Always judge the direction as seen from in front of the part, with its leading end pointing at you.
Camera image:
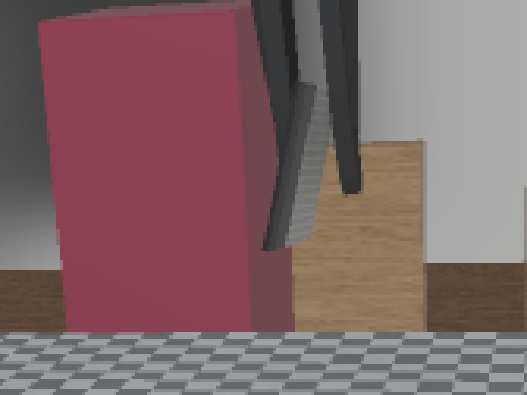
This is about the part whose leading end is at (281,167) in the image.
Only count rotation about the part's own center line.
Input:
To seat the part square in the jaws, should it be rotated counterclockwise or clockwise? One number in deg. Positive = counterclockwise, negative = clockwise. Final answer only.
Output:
20
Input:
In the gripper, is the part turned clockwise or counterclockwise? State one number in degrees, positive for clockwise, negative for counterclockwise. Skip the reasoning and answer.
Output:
20
